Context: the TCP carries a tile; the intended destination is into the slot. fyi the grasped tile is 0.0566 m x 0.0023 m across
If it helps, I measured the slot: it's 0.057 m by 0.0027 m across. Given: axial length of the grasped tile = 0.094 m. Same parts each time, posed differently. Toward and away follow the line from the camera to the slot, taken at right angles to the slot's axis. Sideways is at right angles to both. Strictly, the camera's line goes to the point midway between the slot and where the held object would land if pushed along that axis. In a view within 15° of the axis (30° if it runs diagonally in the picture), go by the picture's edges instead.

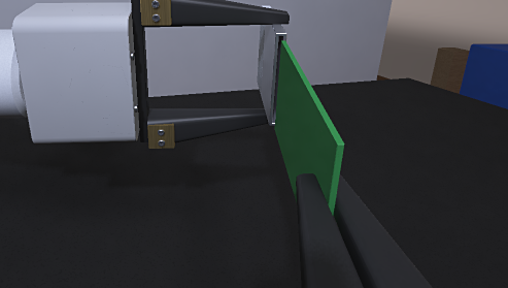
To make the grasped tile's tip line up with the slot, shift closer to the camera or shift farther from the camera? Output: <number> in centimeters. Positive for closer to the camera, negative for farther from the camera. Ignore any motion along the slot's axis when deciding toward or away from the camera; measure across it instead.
0.00
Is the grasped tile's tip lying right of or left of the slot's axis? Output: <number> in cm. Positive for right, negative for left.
0.00
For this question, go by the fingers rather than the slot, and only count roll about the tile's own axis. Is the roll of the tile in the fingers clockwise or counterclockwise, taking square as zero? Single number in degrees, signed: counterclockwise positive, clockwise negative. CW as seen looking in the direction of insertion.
0.0
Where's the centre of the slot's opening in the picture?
(277, 81)

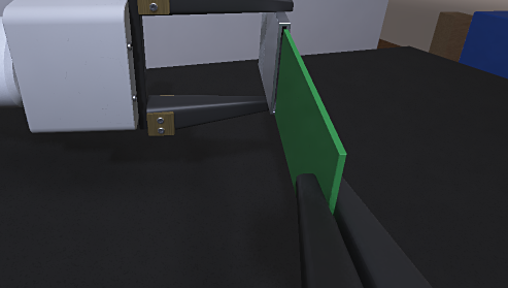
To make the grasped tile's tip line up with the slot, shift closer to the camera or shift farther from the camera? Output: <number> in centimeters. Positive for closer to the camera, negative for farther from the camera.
0.00
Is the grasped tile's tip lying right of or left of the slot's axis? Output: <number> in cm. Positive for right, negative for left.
0.00
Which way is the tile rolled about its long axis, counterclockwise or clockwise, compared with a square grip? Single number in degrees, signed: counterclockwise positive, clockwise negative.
0.0
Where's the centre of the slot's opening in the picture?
(280, 71)

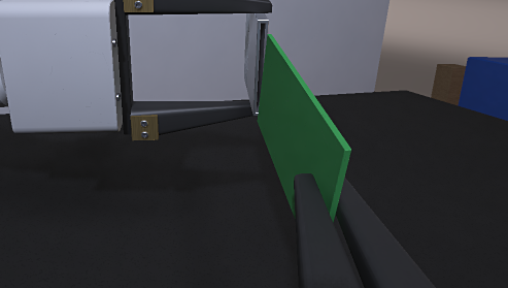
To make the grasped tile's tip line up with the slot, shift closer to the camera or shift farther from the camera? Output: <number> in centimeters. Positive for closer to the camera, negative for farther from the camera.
0.27
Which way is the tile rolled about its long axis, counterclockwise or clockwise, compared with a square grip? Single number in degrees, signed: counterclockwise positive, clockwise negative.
-2.3
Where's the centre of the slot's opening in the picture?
(260, 69)
